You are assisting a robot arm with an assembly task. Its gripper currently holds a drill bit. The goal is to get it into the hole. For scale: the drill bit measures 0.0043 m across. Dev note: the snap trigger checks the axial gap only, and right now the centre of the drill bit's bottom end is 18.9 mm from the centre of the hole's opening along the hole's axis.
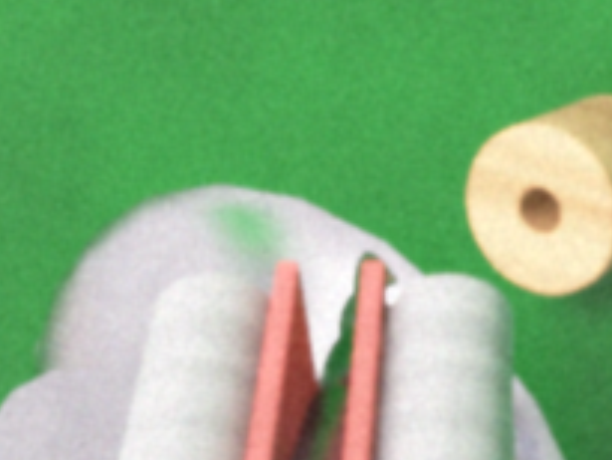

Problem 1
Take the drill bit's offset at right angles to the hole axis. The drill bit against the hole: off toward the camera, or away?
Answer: away
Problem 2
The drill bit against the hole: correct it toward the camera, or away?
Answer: toward the camera
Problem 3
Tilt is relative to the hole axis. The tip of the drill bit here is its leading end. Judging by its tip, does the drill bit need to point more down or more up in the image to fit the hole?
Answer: down
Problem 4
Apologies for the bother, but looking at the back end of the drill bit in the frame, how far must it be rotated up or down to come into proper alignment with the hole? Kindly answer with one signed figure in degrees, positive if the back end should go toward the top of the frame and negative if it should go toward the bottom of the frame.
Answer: +14.6°
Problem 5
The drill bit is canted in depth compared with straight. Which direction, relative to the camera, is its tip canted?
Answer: Away from the camera
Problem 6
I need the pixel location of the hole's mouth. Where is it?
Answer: (538, 211)
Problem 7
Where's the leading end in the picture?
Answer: (378, 269)
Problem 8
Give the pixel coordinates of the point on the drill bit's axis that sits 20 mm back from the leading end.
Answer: (355, 351)
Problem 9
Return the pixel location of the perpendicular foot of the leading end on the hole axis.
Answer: (431, 265)
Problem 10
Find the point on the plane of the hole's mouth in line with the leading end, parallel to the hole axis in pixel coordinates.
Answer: (488, 216)
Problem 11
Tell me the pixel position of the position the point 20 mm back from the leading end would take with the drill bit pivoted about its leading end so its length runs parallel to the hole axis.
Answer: (227, 341)
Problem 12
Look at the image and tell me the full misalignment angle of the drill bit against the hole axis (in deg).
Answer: 31.8
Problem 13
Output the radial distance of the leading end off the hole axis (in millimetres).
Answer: 6
